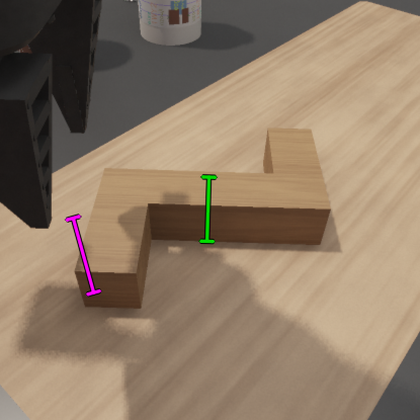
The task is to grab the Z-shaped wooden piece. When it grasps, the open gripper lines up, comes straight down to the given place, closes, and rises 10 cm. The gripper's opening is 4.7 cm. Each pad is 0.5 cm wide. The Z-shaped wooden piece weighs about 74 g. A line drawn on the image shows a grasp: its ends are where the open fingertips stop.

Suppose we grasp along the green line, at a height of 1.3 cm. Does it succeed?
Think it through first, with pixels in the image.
Open fingertips: (207, 241) and (209, 177)
Way in: clear.
The fingers overlap it by 1.3 cm from their tips.
Width at the pads: 2.4 cm
Once gripped, the pads press on it head-on.
Weight: about 74 g
Center of mass: (212, 206), 0.2 cm horizontally from the middle of where it's gripped
The pads can hold that.
Answer: Yes.
